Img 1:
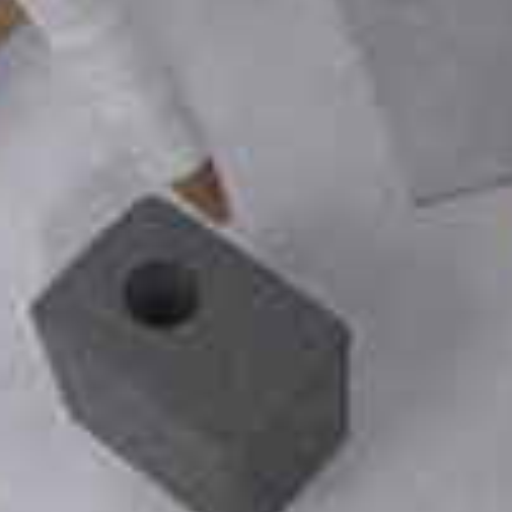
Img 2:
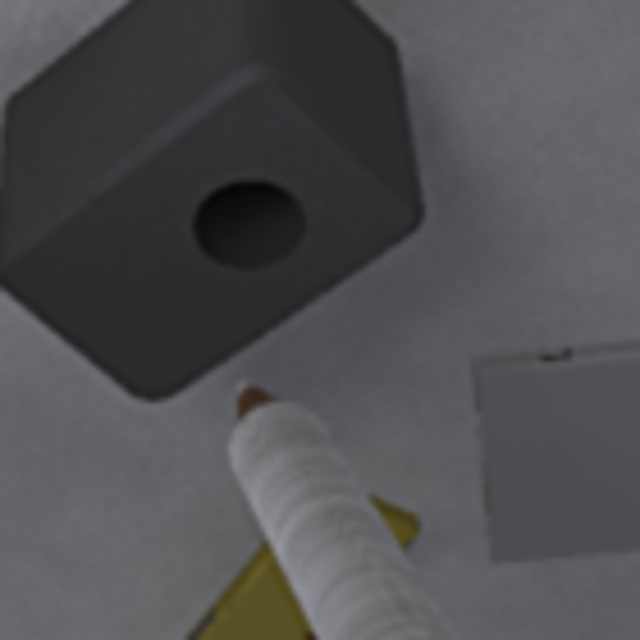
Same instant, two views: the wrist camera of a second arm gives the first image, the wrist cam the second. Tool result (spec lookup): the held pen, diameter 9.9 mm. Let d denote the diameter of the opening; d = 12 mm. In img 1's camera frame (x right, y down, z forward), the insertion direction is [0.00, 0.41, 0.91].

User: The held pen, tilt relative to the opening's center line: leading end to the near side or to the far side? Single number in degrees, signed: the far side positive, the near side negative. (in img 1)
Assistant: -9

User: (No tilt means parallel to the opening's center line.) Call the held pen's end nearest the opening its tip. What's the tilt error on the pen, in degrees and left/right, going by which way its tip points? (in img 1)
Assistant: 20° right

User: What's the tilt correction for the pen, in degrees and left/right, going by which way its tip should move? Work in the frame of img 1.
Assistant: 20° left

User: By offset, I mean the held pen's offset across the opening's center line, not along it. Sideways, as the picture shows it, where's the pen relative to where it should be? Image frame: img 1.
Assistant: Too far right

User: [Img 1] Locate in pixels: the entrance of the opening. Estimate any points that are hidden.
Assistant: (163, 293)

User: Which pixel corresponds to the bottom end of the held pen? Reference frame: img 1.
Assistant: (236, 238)

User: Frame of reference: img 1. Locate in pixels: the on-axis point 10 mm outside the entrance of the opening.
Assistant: (155, 255)

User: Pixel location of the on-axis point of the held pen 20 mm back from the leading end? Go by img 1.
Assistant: (170, 143)

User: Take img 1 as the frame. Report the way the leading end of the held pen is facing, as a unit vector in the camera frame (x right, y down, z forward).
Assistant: [0.36, 0.47, 0.81]

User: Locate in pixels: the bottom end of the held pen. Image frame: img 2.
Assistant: (243, 384)

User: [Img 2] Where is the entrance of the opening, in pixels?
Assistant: (249, 225)

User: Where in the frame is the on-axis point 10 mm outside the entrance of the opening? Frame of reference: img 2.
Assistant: (252, 282)

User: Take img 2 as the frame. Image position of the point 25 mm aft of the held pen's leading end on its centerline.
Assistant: (292, 473)

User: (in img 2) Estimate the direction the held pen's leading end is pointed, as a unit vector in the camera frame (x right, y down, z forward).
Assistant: [-0.01, -0.32, 0.95]

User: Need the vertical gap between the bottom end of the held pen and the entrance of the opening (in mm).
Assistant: 12.9

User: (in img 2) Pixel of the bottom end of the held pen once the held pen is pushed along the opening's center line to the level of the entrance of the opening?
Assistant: (238, 309)

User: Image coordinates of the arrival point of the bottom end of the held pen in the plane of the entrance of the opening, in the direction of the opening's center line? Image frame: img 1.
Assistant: (241, 287)

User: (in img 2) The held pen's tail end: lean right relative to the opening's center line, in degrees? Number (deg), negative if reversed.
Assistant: +10

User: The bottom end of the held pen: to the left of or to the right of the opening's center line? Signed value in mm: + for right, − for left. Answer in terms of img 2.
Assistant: -1.7

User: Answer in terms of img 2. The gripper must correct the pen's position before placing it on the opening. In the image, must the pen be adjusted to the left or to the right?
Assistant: To the right
